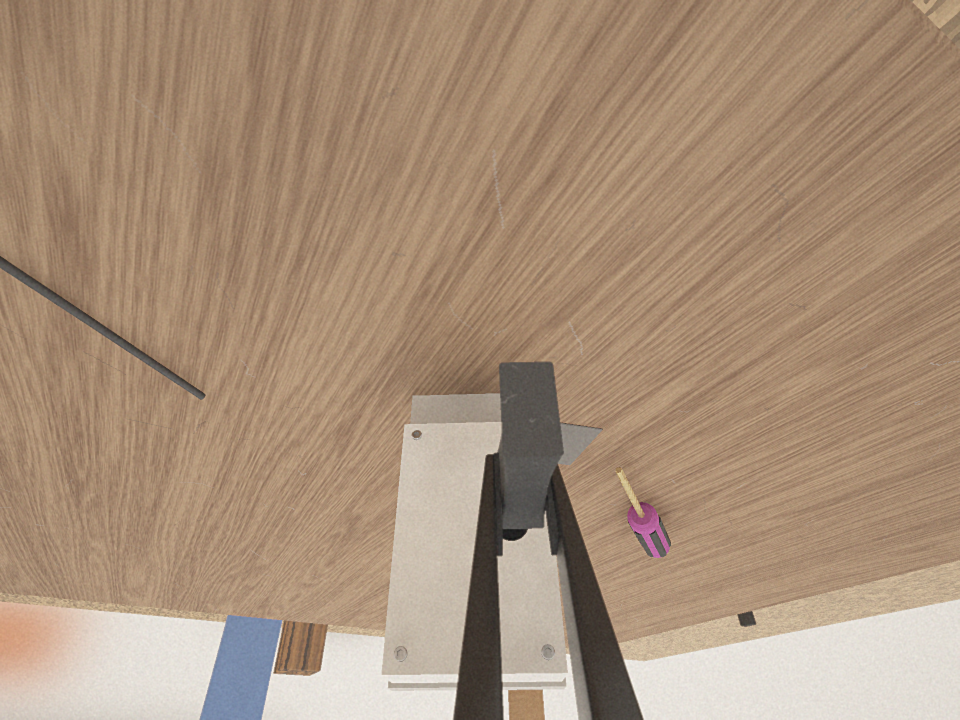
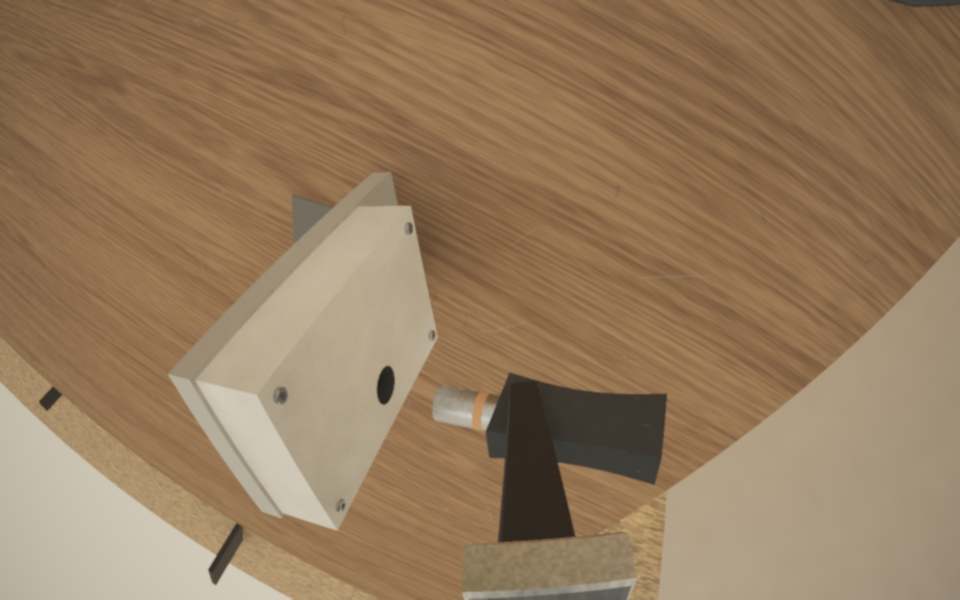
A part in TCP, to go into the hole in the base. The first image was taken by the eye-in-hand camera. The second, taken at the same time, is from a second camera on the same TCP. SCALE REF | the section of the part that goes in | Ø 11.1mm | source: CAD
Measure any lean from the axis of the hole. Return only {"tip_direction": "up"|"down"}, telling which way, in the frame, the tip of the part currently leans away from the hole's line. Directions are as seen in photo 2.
{"tip_direction": "up"}
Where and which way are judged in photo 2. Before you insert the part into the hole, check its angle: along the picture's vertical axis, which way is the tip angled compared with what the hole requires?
Up
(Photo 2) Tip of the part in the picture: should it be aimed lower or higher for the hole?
lower
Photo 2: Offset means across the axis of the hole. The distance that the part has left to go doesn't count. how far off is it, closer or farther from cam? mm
closer, 1 mm
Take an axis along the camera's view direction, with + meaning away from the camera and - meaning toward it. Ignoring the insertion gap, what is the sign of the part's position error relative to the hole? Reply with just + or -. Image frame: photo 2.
-
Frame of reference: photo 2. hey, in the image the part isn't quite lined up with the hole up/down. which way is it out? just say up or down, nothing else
down
